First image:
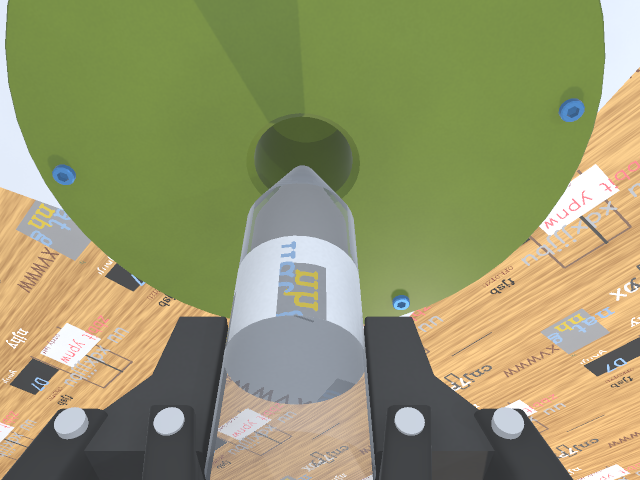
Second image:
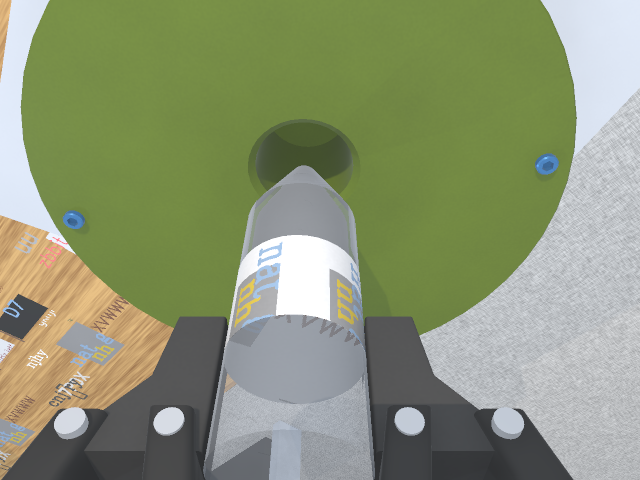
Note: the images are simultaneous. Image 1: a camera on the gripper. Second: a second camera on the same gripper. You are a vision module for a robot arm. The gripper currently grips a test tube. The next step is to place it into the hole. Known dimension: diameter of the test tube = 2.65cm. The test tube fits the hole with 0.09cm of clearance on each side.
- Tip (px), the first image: (302, 175)
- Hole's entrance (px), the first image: (303, 165)
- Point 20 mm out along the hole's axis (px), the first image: (301, 206)
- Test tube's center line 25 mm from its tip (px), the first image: (300, 231)
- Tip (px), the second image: (304, 175)
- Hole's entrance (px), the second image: (304, 170)
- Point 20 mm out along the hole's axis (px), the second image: (302, 212)
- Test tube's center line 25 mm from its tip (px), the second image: (301, 231)
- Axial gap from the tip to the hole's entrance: 4.0 mm
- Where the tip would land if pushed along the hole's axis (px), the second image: (304, 168)
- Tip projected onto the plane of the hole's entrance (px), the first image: (303, 168)

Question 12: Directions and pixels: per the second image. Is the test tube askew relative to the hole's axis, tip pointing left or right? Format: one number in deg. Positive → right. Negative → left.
0

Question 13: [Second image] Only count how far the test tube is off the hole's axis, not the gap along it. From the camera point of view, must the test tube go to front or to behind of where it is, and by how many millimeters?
To behind, 0.8 mm

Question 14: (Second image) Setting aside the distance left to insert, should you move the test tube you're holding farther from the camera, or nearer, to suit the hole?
Farther

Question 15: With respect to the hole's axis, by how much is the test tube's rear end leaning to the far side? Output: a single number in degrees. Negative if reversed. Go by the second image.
0
